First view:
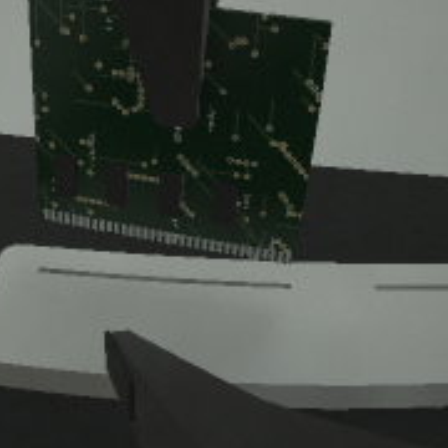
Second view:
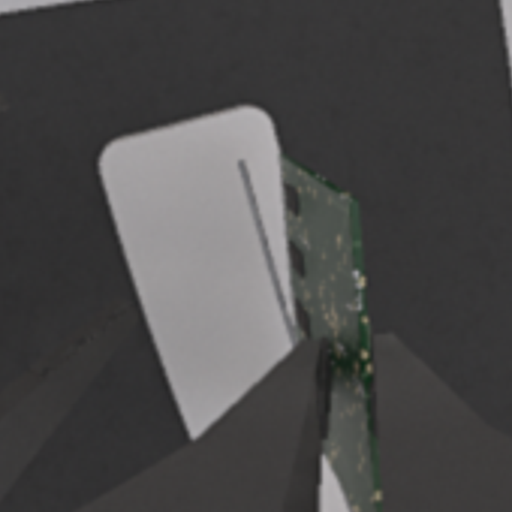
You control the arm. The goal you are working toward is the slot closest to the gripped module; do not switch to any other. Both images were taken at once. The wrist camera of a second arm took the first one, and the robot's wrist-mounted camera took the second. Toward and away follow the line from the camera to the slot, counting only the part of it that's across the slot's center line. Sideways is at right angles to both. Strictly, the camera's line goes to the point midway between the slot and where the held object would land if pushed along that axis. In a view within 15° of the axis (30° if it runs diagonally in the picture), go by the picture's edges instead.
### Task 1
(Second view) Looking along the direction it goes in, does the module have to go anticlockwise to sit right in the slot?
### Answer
Yes

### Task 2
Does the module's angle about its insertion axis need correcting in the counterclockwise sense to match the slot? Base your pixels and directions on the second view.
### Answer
Yes.

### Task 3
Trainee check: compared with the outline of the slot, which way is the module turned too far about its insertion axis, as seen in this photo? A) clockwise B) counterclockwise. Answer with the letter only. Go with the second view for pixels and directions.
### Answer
A

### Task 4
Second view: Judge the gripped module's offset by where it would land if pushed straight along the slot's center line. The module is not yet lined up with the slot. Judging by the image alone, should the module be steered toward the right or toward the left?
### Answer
Toward the left

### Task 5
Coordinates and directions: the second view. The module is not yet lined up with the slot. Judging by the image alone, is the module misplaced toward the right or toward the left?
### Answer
Toward the right
